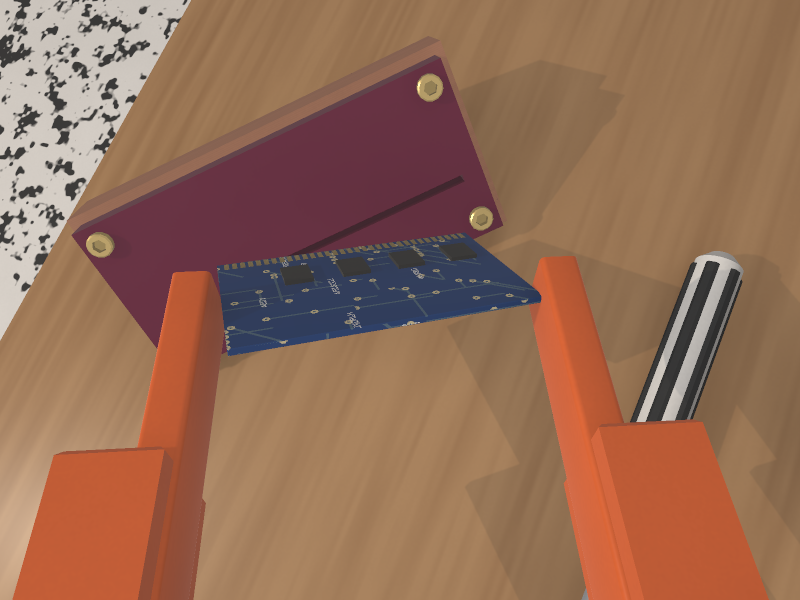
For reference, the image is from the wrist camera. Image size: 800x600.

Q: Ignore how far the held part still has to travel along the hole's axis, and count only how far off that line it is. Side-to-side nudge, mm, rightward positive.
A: 3.0 mm
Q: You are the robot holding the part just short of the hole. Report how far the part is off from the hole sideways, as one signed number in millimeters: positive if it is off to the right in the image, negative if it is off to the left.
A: -3.0 mm
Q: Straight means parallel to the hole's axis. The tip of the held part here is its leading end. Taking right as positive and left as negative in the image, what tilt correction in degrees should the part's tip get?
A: 10°
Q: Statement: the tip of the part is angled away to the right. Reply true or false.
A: false
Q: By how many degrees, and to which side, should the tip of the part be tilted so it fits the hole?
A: 10° to the right
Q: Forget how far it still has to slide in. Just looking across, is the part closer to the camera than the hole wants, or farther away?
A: farther away
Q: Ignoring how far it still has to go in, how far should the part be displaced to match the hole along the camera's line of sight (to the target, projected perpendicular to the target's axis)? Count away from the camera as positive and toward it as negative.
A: -1.1 mm
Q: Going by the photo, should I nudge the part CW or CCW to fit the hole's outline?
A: Nudge it 22° CCW.
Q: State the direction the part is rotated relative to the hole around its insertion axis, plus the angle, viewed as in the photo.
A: clockwise, 22°
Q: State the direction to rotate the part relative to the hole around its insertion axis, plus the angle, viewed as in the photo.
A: counterclockwise, 22°
